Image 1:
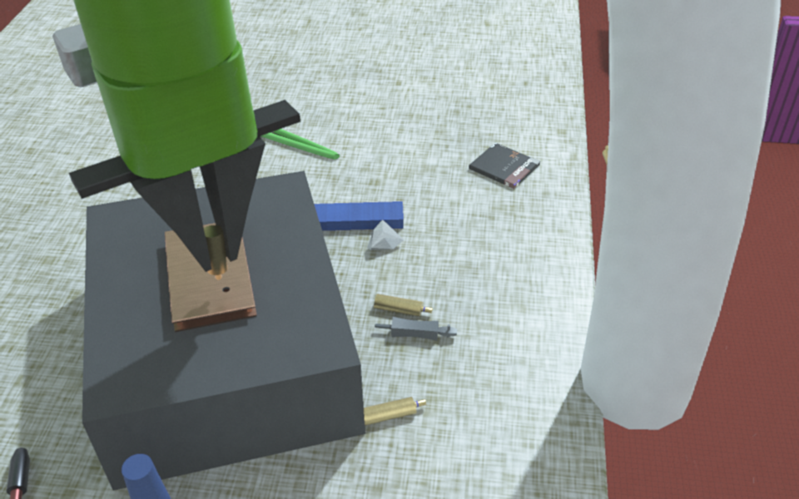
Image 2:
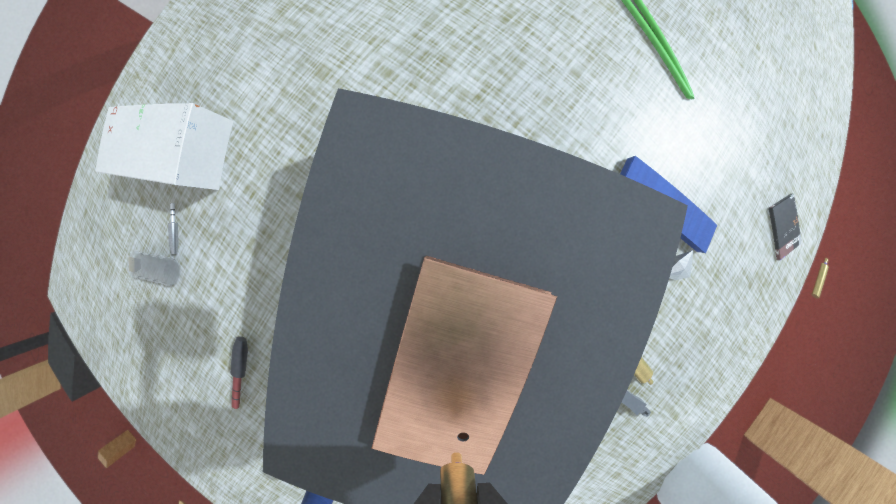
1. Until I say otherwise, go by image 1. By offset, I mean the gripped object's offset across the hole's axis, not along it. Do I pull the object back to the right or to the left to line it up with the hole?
right
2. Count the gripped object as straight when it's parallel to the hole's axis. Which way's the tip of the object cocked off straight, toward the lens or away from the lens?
Away
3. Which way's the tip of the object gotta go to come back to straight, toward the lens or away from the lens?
Toward
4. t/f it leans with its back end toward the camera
true
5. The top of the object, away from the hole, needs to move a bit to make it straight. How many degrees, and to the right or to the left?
3° to the left
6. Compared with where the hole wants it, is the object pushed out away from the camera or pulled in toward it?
Pulled in
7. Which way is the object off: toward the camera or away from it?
Toward the camera, 0.8 mm.
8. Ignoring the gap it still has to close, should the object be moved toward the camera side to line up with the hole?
No
